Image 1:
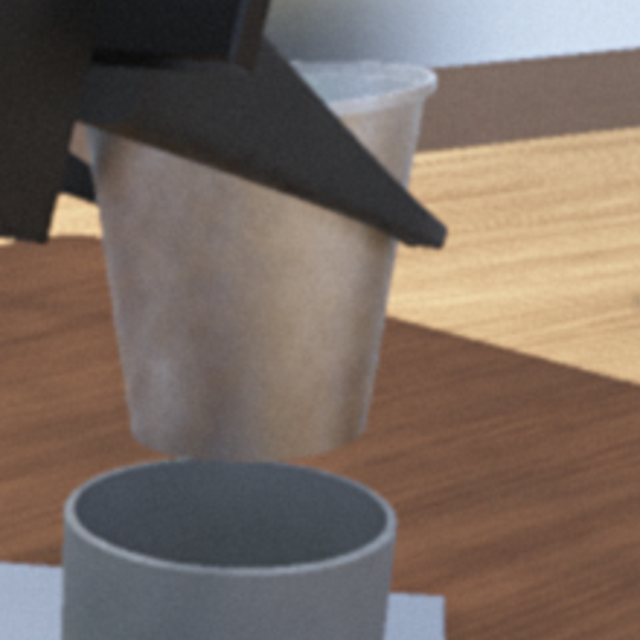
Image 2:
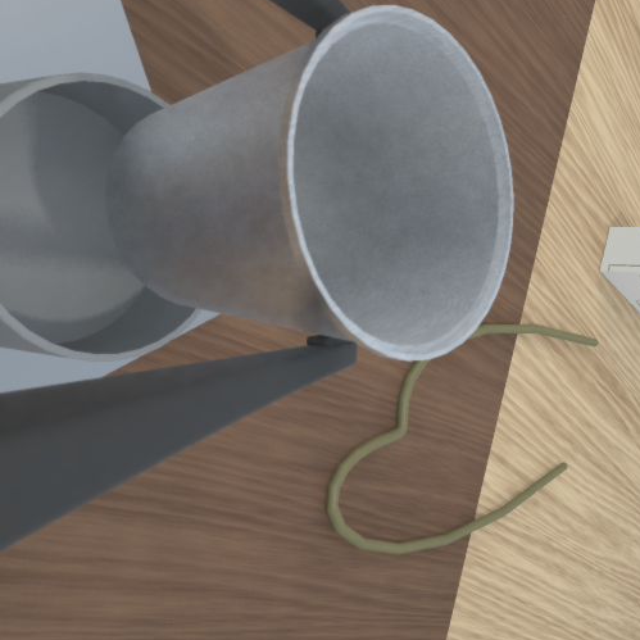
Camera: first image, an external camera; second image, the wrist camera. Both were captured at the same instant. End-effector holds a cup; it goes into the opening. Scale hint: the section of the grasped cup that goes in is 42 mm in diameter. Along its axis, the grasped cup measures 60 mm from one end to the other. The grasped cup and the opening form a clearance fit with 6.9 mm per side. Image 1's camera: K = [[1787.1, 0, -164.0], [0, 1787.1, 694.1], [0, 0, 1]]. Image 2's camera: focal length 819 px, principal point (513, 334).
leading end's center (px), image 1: (247, 426)
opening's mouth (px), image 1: (227, 509)
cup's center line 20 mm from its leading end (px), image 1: (248, 319)
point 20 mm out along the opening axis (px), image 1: (235, 403)
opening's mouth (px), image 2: (112, 220)
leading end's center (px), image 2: (199, 209)
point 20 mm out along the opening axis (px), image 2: (173, 221)
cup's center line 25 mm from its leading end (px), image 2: (280, 201)
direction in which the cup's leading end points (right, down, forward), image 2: [-0.84, -0.02, 0.54]
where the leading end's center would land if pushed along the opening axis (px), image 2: (164, 209)
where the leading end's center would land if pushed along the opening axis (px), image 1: (242, 487)
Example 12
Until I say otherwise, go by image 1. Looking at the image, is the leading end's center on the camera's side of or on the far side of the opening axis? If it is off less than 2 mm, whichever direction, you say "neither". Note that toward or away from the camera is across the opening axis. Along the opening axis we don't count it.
far side
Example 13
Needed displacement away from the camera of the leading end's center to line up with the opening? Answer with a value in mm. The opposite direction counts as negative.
-12.5
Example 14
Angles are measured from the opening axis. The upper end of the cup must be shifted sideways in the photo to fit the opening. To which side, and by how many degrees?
Right, 3°
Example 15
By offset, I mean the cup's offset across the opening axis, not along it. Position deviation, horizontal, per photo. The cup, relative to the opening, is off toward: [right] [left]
Right
